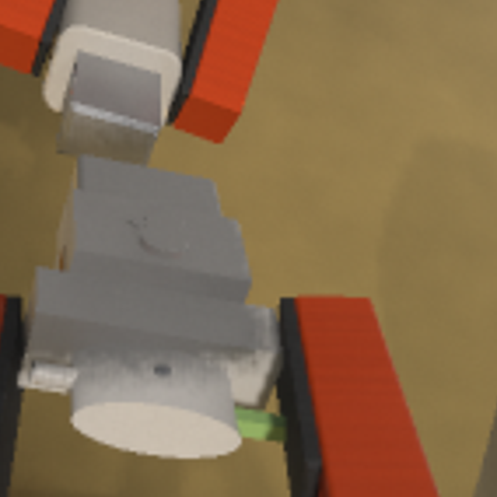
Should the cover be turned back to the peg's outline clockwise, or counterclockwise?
clockwise
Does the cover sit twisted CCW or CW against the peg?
It sits twisted 3° CCW.
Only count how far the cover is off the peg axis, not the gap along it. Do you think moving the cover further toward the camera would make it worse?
No
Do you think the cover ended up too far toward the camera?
No
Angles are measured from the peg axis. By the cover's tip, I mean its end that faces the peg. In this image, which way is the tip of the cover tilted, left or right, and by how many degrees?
Left, 4 degrees
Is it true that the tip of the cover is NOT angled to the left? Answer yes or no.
no
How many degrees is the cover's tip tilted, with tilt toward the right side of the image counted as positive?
-4°
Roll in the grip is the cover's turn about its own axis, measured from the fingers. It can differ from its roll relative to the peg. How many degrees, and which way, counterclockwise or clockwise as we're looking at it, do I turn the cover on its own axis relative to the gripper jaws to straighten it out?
14 degrees counterclockwise
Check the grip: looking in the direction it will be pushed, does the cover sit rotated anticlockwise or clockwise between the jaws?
It sits rotated clockwise between the jaws.
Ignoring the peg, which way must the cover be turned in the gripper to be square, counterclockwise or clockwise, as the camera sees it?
It must be turned counterclockwise in the gripper.
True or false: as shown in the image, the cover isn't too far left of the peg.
True
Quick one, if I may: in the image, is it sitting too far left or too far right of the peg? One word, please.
right
